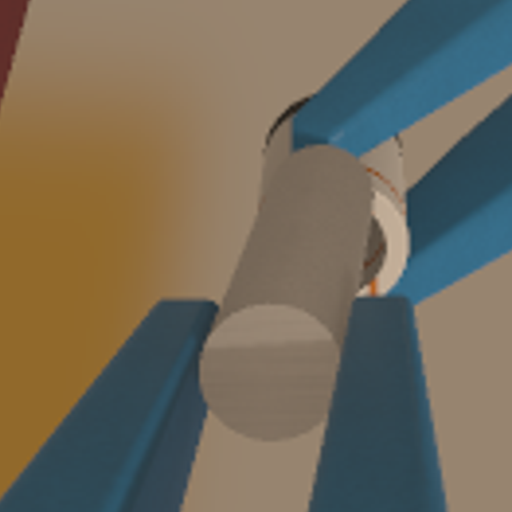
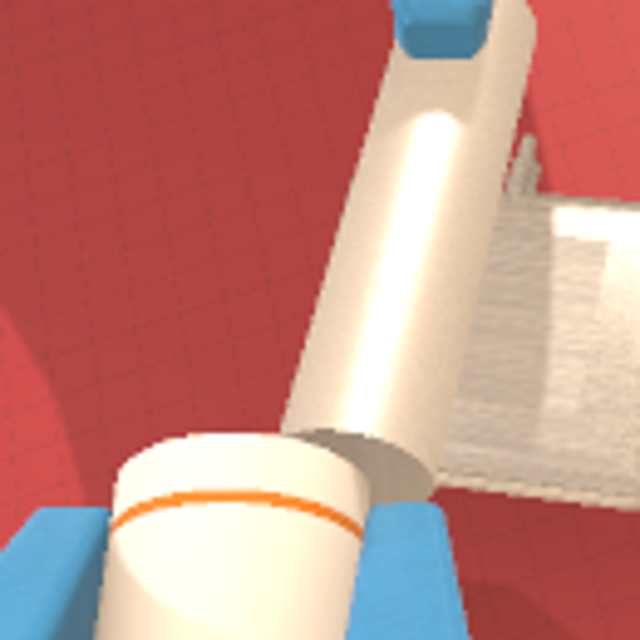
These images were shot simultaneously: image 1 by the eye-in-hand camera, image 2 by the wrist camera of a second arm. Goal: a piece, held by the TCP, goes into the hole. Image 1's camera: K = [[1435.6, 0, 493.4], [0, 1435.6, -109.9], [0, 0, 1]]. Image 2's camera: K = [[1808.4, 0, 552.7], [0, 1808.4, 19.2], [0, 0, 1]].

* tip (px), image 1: (321, 196)
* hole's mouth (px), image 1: (331, 249)
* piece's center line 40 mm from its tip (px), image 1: (283, 328)
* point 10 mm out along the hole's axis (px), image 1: (330, 292)
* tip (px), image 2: (353, 472)
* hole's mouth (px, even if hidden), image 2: (244, 485)
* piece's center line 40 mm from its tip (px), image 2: (451, 96)
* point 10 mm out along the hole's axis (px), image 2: (255, 372)
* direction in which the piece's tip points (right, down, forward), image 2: [-0.16, 0.73, -0.66]
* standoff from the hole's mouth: 1.4 mm
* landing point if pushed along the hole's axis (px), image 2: (352, 487)
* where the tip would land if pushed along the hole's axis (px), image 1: (321, 190)
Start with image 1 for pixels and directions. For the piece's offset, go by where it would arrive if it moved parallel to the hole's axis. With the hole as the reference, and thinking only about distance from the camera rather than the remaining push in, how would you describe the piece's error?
Closer to the camera than the target
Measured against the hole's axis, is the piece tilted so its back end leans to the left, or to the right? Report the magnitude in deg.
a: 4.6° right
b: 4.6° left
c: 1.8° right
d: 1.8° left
b
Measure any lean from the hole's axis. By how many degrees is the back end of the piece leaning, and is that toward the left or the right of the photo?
4.6°, toward the left.
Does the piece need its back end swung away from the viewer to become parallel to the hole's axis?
yes
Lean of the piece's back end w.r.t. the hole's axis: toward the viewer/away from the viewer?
toward
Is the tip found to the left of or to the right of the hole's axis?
left
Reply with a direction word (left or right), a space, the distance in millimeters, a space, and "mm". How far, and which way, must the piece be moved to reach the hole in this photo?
right 1.4 mm
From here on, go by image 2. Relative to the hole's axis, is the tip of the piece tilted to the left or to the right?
left
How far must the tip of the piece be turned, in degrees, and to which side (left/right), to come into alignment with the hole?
10.6 degrees, right
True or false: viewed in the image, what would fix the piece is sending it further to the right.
False
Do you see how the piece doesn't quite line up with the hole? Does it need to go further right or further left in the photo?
It needs to go further left.
